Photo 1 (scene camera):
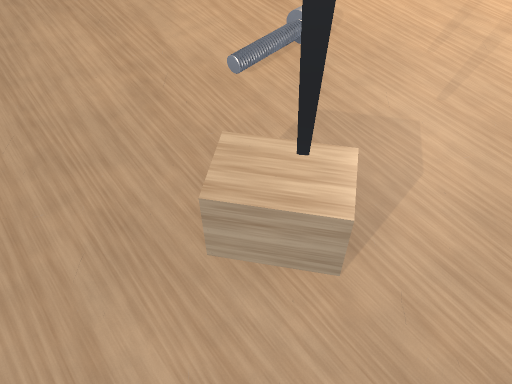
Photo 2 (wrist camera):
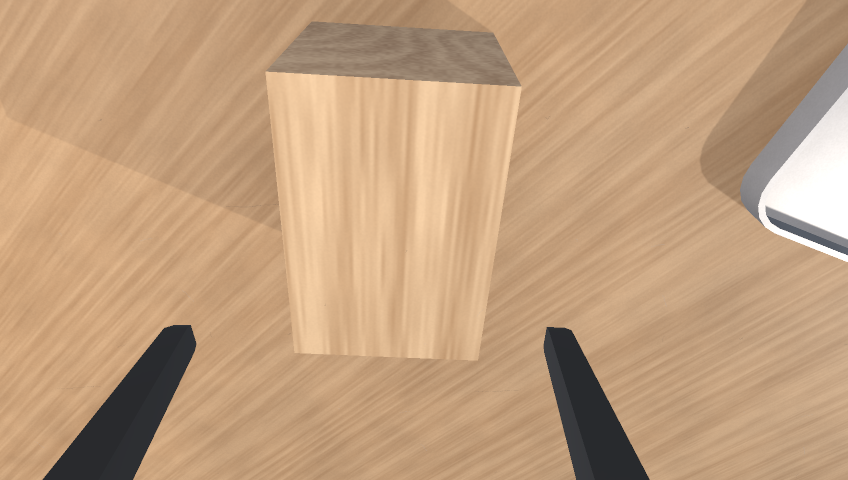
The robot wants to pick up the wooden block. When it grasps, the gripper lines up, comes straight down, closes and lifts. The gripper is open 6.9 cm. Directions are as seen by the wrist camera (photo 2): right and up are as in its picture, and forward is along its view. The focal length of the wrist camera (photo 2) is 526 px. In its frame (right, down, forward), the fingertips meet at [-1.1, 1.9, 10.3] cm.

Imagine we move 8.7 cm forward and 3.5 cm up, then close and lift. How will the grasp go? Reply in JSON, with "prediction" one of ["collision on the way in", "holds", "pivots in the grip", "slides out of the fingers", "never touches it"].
{"prediction": "holds"}

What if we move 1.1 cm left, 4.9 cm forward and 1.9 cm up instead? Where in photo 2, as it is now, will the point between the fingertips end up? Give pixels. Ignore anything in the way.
[350, 238]

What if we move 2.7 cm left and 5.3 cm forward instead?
[295, 303]

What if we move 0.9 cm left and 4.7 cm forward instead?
[355, 305]

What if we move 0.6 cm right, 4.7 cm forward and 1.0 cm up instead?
[408, 272]
